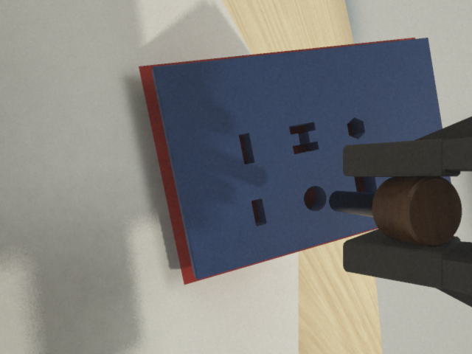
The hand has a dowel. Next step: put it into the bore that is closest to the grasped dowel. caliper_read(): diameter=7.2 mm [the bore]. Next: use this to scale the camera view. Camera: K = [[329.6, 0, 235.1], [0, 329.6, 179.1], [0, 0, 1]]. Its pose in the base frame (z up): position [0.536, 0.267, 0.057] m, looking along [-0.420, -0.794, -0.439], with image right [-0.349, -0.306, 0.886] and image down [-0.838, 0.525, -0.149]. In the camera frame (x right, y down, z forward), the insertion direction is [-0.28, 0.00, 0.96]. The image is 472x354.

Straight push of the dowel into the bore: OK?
Yes. It's lined up and straight, so guide it straight in.
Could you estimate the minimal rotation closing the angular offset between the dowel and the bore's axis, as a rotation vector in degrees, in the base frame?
[0, 0, 0]
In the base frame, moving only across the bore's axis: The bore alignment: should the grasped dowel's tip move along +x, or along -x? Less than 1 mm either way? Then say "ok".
ok
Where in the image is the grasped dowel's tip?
(338, 201)
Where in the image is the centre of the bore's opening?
(315, 198)
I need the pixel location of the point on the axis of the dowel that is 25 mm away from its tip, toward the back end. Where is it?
(418, 209)
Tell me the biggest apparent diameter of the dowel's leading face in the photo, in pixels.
21 px
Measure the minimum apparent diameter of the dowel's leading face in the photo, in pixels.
18 px
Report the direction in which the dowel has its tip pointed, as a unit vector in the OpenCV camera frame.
[-0.28, 0.00, 0.96]
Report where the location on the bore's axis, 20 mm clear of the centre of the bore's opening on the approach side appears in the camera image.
(360, 203)
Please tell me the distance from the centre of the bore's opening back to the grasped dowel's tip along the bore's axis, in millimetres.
11.3 mm
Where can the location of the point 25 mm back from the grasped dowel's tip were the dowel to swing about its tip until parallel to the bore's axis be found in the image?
(418, 209)
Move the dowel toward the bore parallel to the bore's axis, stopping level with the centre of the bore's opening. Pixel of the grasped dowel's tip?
(315, 198)
